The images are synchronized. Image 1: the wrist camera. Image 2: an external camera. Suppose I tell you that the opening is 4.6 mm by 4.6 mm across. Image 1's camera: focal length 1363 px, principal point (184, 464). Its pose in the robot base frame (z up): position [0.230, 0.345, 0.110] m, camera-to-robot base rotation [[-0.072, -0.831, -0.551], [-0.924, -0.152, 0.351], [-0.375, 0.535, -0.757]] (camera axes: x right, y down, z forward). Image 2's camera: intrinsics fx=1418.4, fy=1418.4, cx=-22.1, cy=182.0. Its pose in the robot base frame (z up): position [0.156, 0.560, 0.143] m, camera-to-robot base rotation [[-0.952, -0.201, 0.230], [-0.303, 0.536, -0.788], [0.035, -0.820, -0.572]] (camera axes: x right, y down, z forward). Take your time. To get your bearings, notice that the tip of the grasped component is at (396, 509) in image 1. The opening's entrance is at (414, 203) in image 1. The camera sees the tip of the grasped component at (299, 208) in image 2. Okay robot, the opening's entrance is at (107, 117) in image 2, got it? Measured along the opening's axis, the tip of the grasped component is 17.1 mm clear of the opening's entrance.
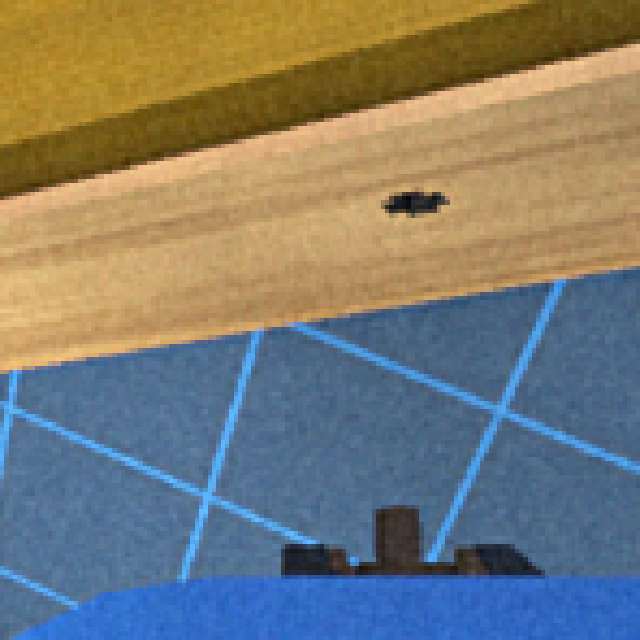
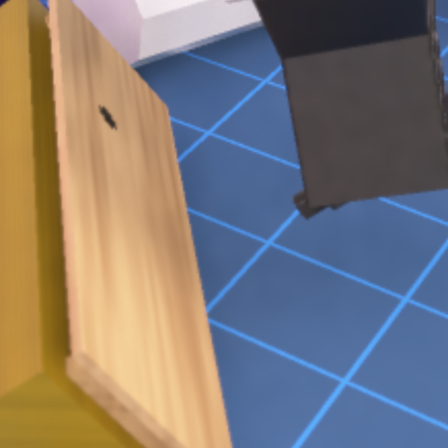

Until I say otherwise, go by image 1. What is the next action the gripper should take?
Turn the grasped component 22° counterclockwise, as seen from its tail end. Move the grasped component 2.2 mm right and 28.9 mm towards the camera. Then guide it straight in.
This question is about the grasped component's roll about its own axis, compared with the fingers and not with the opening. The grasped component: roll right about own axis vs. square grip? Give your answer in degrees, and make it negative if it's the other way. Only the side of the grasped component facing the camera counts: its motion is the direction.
-8
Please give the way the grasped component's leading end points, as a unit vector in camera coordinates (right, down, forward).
[0.00, -0.98, 0.19]
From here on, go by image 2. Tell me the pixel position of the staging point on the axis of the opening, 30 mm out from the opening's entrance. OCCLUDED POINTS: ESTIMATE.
(262, 12)
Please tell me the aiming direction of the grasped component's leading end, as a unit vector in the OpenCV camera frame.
[-0.76, 0.53, 0.38]
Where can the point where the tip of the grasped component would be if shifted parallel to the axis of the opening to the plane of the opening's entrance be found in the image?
(210, 262)
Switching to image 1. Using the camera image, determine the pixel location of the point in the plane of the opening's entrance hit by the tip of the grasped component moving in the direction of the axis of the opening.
(391, 324)
